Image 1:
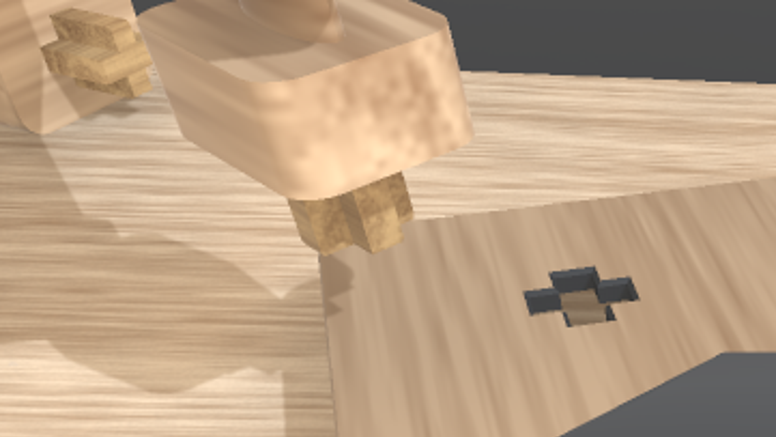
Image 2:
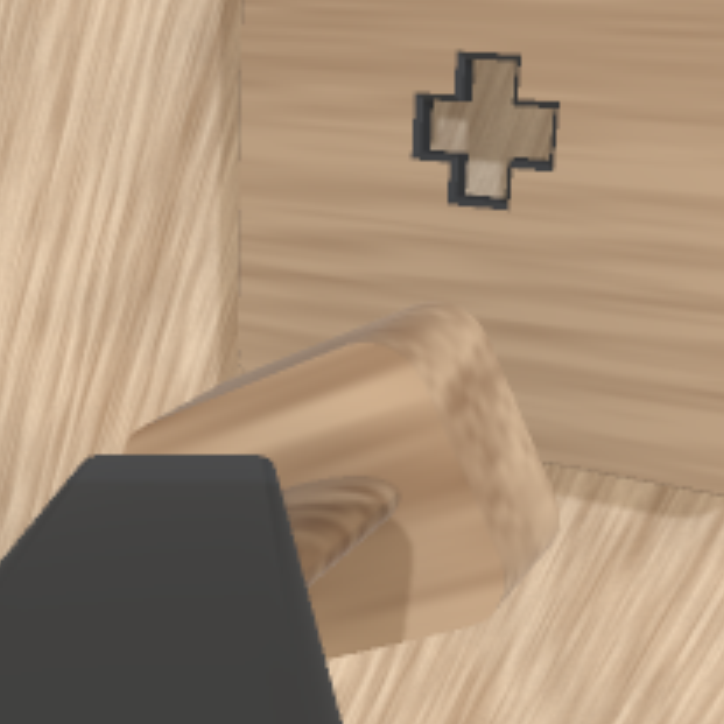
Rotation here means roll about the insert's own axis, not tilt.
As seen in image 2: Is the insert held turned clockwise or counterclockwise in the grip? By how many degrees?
counterclockwise, 29°

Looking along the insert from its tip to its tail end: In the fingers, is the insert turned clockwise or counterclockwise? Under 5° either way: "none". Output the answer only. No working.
clockwise
